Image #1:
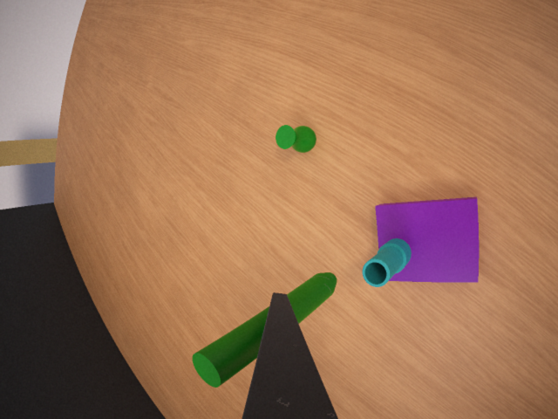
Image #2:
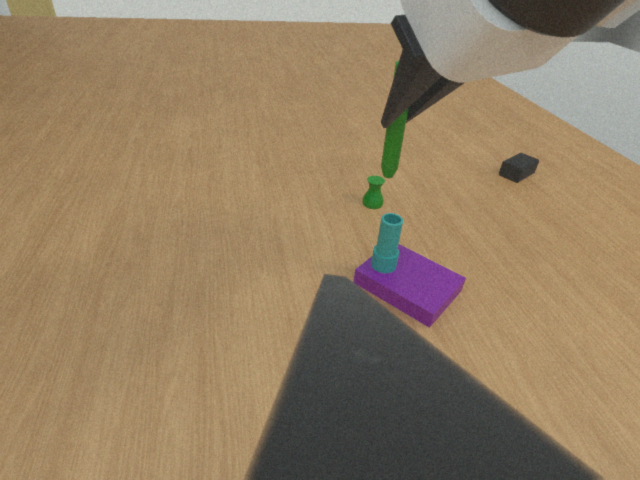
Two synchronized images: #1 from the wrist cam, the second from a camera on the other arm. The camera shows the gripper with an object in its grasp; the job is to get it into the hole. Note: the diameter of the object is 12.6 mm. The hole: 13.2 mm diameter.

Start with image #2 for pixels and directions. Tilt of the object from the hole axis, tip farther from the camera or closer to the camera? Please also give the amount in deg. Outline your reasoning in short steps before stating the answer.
If it were straight, the object would be seen about 63° from end-on
It's seen about 59° from end-on
Its rear end leans 63 - 59 = 4° closer to the camera, so its tip points farther from the camera
Answer: farther, 4°

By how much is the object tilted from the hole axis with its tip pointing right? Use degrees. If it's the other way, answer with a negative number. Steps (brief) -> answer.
Tip at (388, 175)
30 mm back along its center line: (394, 138)
If it were straight, that would be at (394, 137)
The difference has a component of 0.4 px left
At about 1.45 px/mm, that's 0.4 / 1.45 = 0.3 mm
Its rear end leans asin(0.3 / 30) = 1° that way, so its tip points right
Answer: +1

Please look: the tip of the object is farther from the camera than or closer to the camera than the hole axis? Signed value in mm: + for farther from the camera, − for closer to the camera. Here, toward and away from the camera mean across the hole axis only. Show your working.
Image #2: tip at (388, 175), hole at (392, 218)
Image #1: tip at (330, 279), hole at (375, 273)
Let g be the gap along the axis, d the offset away from image #2's camera, and s the offset to the right in image #2
s ≈ -8.8 mm
In image #2 it looks 30.8 mm out along the axis: 0.84 g + 0.54 d + 0.01 s = 30.8
In image #1 it looks -12.9 mm across the axis (down is positive): -0.97 d + 0.24 s = -12.9
Solving: g = 29.6 mm, d = 11.1 mm
Answer: +11.1
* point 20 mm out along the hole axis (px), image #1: (362, 285)
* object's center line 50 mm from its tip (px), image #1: (267, 327)
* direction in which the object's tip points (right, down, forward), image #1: [0.59, -0.17, 0.79]
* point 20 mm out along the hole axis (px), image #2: (396, 196)
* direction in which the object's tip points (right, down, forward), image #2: [-0.03, 0.76, 0.64]
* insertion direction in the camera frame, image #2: [-0.05, 0.80, 0.60]
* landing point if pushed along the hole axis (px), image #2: (382, 209)
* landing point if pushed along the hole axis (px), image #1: (354, 263)

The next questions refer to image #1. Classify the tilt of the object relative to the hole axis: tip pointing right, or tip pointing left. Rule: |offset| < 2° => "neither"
neither

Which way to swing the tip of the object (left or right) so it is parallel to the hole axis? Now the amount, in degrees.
right, 1°
